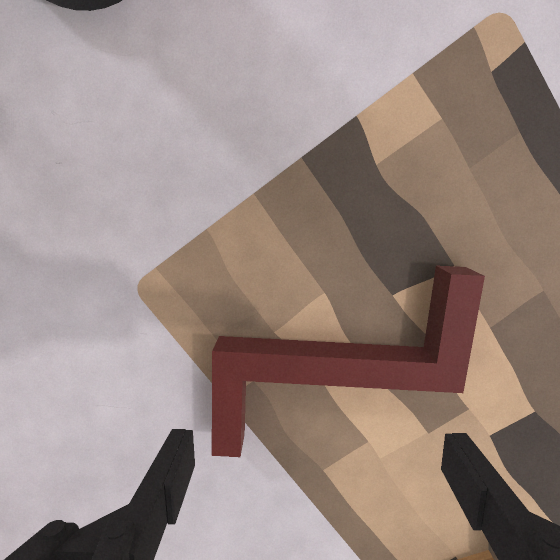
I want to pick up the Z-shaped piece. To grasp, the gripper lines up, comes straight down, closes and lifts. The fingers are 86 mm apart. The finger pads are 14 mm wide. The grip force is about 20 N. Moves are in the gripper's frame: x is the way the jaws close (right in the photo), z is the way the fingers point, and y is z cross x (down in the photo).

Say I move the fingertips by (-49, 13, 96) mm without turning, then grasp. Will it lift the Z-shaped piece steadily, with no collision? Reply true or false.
false
